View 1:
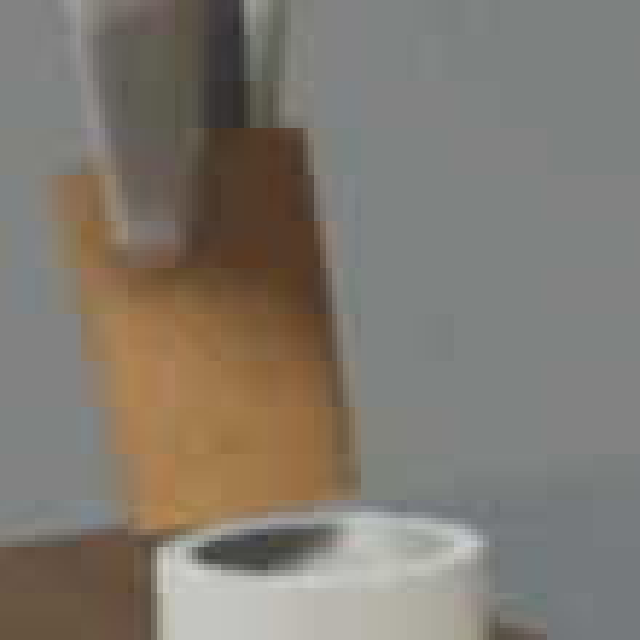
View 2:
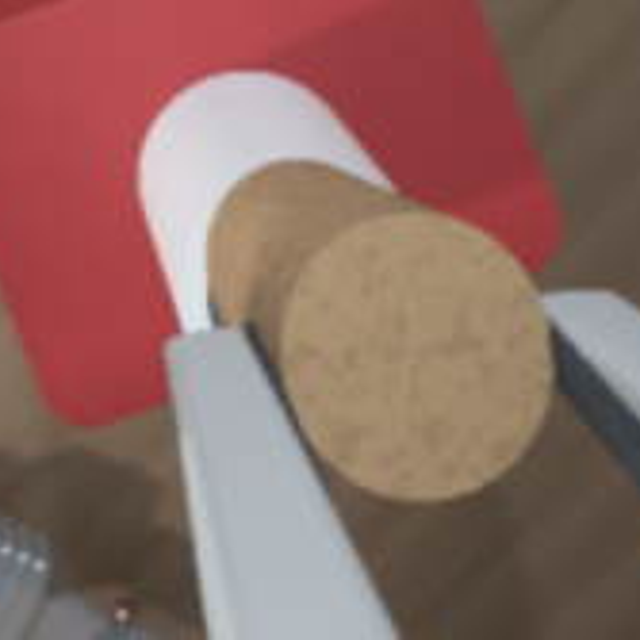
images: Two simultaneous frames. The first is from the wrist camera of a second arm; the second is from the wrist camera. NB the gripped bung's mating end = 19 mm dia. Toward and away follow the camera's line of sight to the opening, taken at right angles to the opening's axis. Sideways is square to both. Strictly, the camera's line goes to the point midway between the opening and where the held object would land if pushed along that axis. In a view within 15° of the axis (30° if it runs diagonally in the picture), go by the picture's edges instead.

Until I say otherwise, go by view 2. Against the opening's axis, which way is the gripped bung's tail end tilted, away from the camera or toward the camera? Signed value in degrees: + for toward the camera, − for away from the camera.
7

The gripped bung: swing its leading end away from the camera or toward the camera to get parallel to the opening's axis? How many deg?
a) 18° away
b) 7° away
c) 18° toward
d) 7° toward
d

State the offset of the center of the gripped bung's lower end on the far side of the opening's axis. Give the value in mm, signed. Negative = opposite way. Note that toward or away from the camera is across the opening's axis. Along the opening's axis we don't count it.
-5.4

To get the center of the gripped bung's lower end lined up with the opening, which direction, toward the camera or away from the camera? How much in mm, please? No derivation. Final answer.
5.4 mm away

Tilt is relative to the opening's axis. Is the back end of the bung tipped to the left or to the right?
right

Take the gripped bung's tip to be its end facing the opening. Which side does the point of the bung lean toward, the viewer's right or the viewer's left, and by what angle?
The viewer's left, 8°
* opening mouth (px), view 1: [318, 547]
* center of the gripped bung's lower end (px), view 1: [244, 509]
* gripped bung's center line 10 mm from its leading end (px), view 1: [220, 381]
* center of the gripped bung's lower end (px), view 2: [300, 258]
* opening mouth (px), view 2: [312, 296]
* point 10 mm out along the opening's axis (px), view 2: [340, 348]
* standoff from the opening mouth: 3.3 mm
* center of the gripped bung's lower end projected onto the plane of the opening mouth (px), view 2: [292, 243]
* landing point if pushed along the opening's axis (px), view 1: [247, 551]
